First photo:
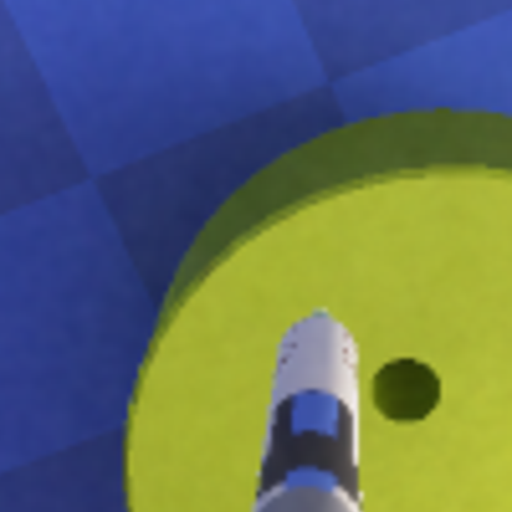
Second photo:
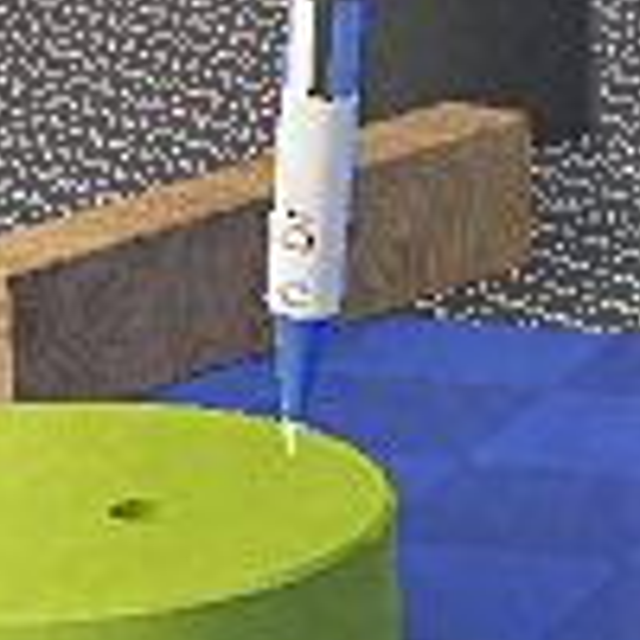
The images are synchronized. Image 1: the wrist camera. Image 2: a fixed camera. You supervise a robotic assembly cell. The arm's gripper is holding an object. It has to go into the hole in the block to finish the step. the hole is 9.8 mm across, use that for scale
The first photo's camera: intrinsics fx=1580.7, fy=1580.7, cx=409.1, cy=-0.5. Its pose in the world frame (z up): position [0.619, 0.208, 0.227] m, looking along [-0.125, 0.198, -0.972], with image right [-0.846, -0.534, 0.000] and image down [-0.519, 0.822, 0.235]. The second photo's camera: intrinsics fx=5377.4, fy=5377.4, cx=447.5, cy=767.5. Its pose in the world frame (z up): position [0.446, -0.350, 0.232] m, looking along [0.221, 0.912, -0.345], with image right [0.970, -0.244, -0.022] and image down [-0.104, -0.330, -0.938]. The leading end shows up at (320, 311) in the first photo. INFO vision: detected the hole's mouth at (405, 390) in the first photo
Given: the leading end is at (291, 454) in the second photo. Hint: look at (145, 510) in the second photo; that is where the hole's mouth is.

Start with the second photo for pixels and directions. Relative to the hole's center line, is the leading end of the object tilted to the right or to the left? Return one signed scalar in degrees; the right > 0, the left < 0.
-6
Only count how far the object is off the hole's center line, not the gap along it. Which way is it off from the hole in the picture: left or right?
Right
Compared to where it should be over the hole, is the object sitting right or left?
right
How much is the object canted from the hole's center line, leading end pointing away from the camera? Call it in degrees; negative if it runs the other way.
9
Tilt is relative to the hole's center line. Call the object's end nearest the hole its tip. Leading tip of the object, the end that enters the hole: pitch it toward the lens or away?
Toward the lens
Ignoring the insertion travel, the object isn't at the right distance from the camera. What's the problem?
It's too close to the camera.
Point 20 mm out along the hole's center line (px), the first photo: (405, 466)
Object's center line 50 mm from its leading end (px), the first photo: (312, 434)
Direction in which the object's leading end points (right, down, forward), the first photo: [-0.04, -0.05, 1.00]
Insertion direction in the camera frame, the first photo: [0.00, -0.23, 0.97]
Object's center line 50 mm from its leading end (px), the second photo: (320, 87)
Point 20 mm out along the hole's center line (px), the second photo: (139, 359)
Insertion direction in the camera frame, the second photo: [0.02, 0.94, 0.35]
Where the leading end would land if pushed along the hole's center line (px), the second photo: (293, 513)
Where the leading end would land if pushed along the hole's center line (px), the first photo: (323, 286)
